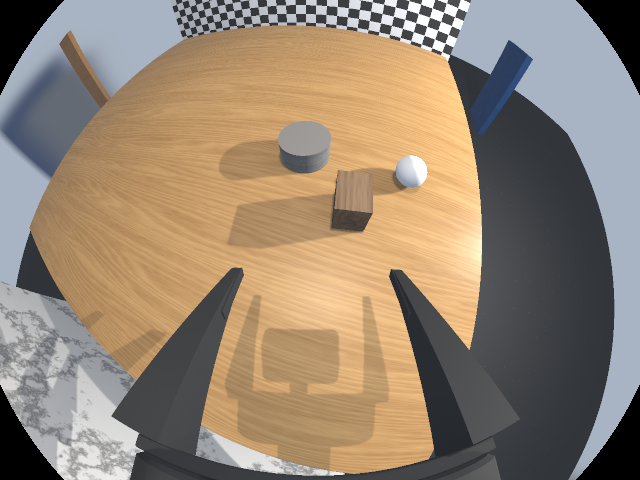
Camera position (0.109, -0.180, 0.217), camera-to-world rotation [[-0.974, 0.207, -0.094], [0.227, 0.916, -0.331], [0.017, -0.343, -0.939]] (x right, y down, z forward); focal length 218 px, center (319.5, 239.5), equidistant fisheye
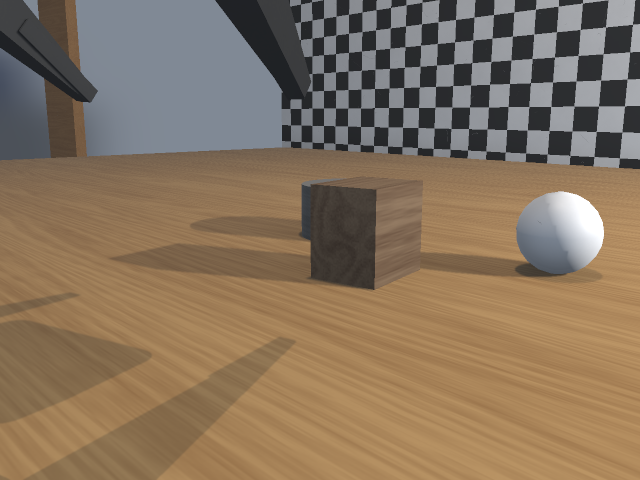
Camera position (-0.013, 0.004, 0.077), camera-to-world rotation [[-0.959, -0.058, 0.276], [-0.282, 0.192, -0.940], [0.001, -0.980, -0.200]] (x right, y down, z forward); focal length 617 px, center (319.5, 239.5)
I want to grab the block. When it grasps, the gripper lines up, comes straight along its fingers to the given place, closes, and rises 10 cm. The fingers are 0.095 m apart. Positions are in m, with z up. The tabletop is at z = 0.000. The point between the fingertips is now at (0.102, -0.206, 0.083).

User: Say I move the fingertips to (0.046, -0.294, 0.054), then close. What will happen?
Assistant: The fingers miss it, and close on air.

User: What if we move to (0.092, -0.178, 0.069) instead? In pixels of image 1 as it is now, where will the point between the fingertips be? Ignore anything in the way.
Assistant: (341, 312)
